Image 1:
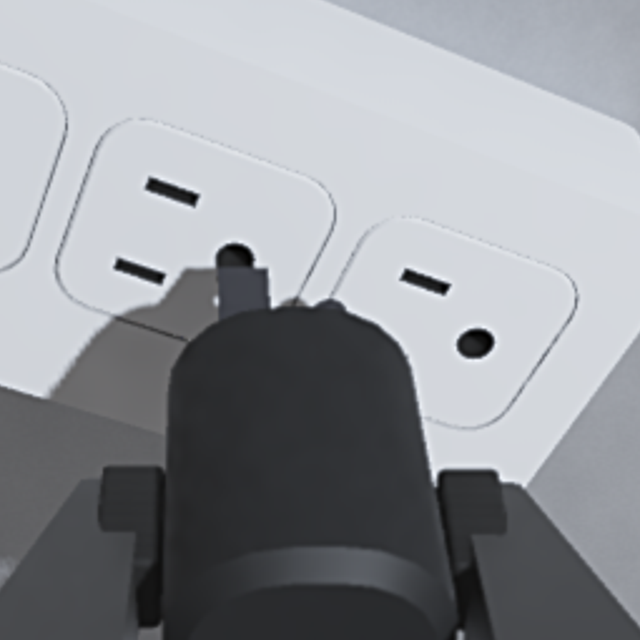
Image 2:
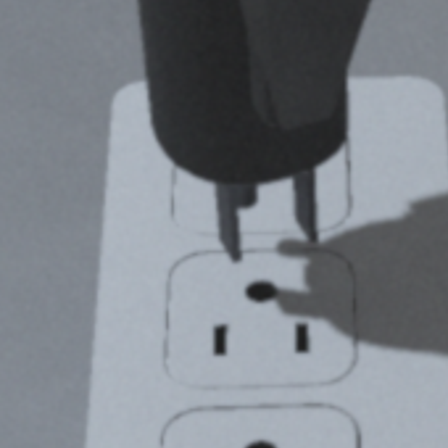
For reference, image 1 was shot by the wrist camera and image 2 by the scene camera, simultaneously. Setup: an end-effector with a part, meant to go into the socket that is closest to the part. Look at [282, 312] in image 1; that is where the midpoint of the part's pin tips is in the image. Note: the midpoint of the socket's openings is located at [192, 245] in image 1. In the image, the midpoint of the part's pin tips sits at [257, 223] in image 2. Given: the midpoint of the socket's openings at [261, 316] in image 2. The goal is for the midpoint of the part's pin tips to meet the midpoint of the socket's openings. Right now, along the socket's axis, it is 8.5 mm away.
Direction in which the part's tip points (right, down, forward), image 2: [-0.04, 0.69, 0.72]
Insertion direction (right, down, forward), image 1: [0.00, -0.69, 0.73]
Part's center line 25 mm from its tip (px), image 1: [292, 441]
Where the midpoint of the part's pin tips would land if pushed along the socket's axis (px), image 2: [260, 264]

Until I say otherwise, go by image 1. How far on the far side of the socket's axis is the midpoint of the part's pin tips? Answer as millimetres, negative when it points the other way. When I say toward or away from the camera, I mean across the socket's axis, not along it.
+4.2

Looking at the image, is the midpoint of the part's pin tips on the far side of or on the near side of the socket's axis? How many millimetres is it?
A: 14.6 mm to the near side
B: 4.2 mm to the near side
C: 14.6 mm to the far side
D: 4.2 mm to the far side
D
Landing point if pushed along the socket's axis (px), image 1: [281, 274]
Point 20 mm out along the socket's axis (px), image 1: [187, 336]
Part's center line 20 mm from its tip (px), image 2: [250, 119]

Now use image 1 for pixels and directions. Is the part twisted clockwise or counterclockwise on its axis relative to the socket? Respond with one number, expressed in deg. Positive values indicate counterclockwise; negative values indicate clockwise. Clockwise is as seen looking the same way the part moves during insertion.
+21

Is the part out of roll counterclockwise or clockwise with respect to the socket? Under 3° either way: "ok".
Counterclockwise

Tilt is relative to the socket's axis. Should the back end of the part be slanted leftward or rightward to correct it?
It should be slanted leftward.

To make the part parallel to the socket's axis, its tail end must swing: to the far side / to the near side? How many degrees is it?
1° to the near side

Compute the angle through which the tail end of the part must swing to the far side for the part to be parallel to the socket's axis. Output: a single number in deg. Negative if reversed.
-1

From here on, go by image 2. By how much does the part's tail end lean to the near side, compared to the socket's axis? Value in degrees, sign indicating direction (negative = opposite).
-2

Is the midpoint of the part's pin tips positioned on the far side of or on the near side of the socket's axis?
Far side

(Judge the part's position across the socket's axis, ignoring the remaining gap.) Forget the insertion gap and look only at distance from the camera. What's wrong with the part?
Too far from the camera.
